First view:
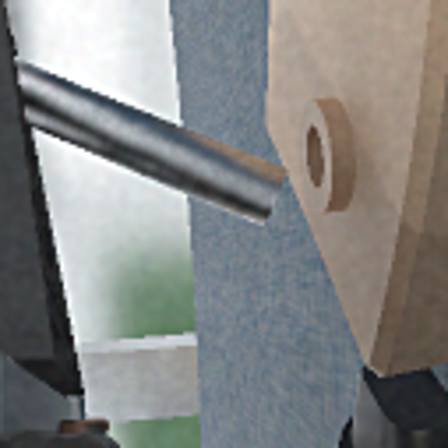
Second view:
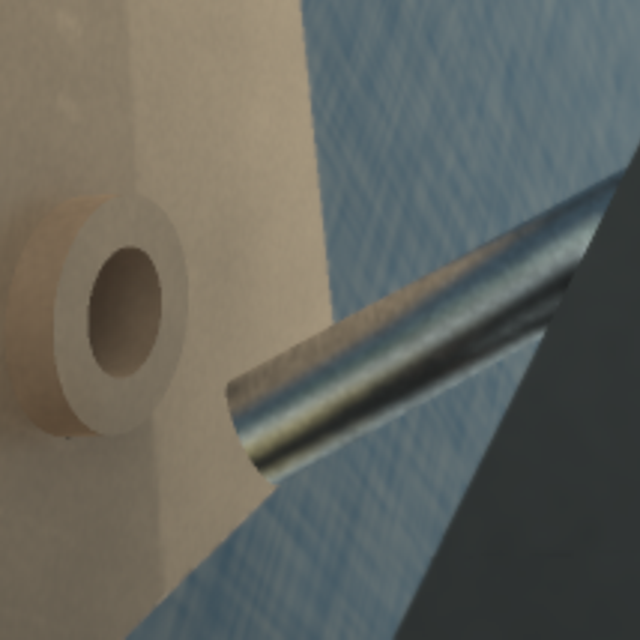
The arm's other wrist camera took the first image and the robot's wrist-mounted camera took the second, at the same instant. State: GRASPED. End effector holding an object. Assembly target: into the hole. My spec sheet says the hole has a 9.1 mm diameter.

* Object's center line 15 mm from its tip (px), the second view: (448, 325)
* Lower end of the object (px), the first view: (274, 197)
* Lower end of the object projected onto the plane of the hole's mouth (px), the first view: (333, 189)
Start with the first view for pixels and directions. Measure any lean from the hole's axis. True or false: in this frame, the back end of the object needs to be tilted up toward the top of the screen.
False
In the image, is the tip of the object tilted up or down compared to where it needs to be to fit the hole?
down
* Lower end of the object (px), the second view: (255, 431)
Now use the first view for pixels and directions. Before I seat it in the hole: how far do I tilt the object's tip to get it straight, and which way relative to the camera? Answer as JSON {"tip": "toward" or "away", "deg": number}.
{"tip": "away", "deg": 7}
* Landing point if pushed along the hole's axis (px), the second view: (146, 436)
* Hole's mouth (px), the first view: (314, 156)
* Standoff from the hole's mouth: 8.3 mm
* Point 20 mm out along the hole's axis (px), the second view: (396, 298)
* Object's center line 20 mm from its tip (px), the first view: (136, 140)
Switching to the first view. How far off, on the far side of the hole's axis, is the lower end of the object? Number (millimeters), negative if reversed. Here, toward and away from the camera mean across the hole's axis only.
-8.0
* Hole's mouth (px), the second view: (126, 311)
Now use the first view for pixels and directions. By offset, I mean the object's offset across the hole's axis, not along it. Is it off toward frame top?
No
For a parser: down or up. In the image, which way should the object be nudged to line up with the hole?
up
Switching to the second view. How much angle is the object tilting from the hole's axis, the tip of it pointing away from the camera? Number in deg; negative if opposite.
-11
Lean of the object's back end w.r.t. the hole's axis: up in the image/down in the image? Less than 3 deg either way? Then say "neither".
Up
